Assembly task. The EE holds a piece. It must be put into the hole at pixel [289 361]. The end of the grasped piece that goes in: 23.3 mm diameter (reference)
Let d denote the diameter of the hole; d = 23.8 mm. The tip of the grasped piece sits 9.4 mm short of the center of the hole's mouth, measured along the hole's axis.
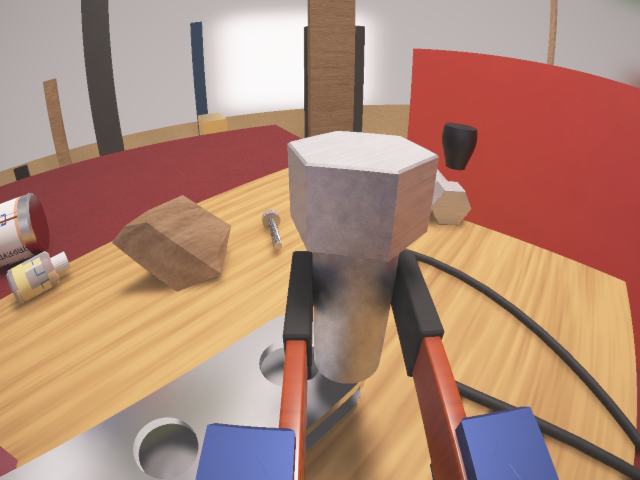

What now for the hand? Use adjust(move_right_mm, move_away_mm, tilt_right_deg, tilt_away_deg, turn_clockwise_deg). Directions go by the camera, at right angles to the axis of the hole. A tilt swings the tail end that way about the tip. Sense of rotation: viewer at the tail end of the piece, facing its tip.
adjust(-21.1, 5.3, 0, 0, 0)
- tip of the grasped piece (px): [347, 356]
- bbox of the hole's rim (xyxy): [259, 339, 320, 386]
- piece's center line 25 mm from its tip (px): [351, 305]
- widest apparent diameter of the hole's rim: 62 px
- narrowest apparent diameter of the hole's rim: 48 px
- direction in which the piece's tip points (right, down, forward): [0.00, 0.86, 0.52]
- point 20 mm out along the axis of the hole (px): [286, 326]
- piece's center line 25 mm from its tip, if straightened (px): [351, 305]
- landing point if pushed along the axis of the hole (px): [345, 372]
